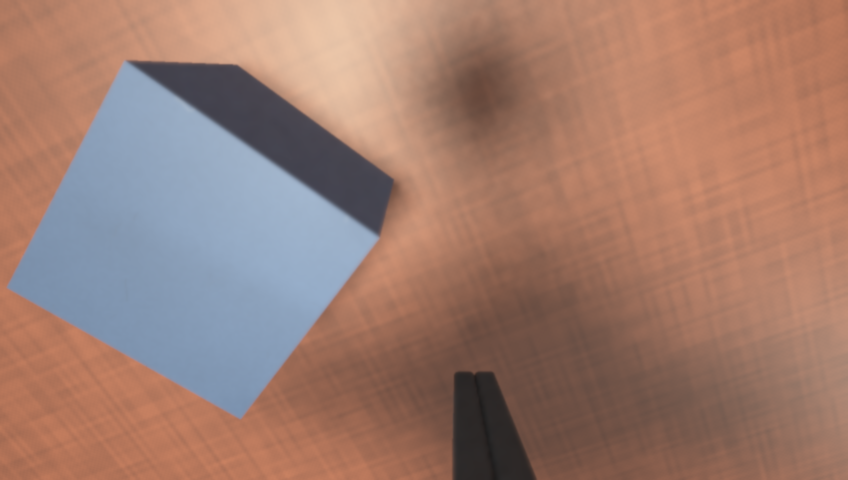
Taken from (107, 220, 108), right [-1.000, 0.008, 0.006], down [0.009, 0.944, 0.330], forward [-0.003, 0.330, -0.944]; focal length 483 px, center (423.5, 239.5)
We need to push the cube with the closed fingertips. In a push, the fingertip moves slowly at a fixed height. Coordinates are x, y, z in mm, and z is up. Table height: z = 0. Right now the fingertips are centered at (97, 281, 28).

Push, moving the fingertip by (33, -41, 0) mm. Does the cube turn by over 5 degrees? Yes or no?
Yes
